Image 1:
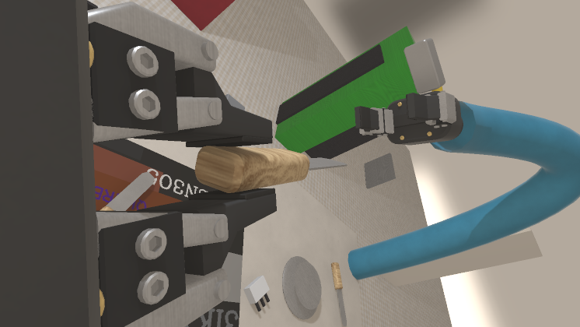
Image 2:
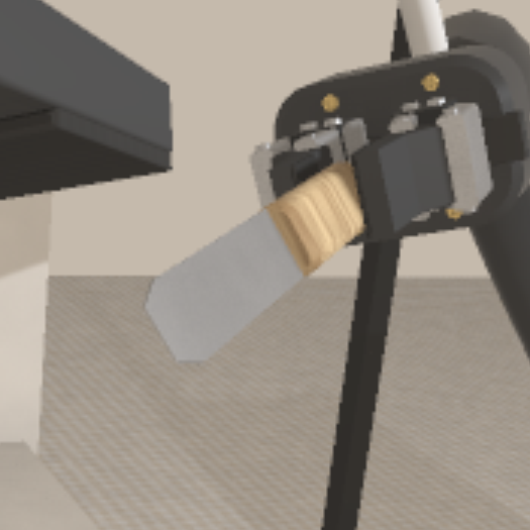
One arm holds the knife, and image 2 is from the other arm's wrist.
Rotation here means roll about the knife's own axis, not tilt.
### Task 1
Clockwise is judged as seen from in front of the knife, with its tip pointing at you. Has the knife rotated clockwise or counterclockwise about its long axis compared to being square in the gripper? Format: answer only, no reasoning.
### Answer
counterclockwise

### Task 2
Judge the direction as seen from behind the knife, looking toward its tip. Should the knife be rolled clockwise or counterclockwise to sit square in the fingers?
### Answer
counterclockwise

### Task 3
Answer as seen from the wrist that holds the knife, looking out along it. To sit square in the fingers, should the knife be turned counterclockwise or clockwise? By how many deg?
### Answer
counterclockwise, 18°
